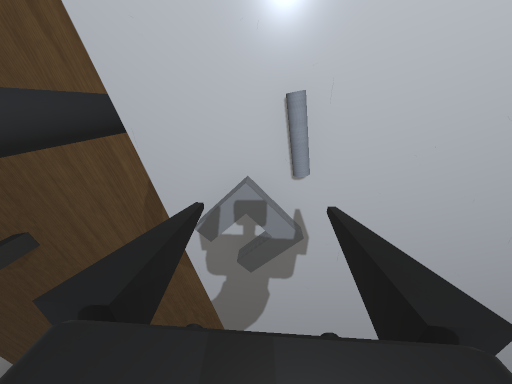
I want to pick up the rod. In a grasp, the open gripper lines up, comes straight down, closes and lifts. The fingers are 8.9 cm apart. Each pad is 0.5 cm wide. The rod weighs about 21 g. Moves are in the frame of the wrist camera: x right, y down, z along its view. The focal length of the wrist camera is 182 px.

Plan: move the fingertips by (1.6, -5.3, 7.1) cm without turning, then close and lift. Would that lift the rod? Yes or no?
Yes

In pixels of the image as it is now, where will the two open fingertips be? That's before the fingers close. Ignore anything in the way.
(236, 153) and (316, 154)

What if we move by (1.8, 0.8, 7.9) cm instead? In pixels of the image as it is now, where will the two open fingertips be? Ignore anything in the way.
(238, 207) and (315, 209)

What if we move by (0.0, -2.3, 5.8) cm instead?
(219, 178) and (305, 181)

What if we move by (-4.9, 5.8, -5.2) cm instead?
(62, 343) and (260, 357)

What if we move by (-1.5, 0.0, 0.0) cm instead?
(183, 205) and (306, 209)

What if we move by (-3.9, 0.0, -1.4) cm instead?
(137, 206) and (273, 211)

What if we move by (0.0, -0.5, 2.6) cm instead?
(212, 197) and (315, 200)

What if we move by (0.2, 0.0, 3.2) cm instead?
(215, 202) and (315, 205)

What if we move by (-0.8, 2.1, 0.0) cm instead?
(192, 234) and (315, 239)
